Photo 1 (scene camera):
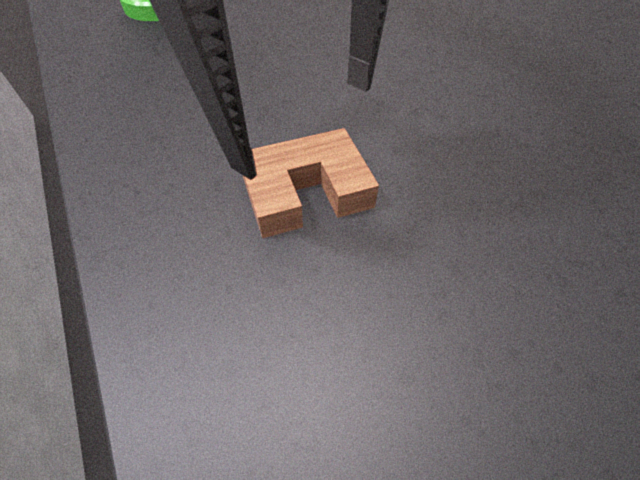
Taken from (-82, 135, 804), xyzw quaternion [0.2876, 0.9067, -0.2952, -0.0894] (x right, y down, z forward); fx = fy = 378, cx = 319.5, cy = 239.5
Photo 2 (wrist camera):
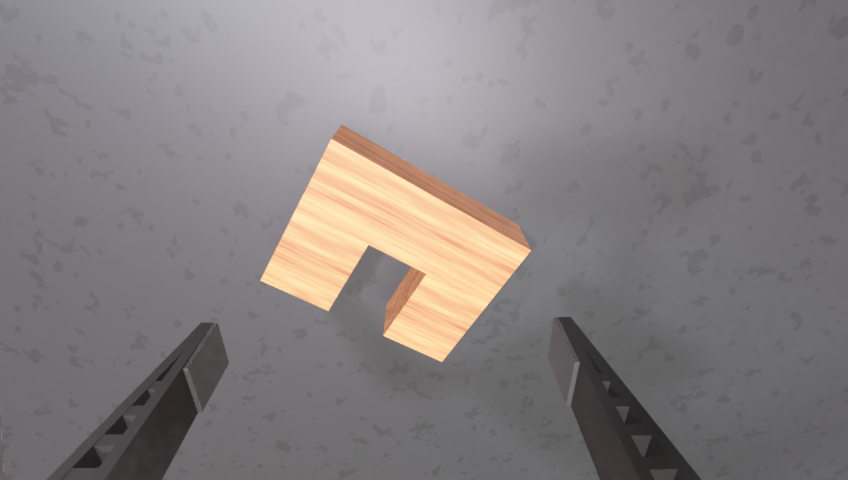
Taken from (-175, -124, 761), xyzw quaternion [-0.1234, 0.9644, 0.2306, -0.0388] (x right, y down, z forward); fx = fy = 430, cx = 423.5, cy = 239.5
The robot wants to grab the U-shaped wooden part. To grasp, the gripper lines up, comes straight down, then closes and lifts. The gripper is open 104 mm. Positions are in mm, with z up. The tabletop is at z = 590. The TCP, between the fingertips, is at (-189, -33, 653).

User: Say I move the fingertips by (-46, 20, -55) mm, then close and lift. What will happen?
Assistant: It's held firmly, and lifts cleanly.

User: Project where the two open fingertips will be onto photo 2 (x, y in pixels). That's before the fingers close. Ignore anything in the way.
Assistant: (370, 315) and (592, 312)

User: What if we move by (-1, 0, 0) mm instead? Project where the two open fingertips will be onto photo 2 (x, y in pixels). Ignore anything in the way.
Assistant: (225, 343) and (552, 338)
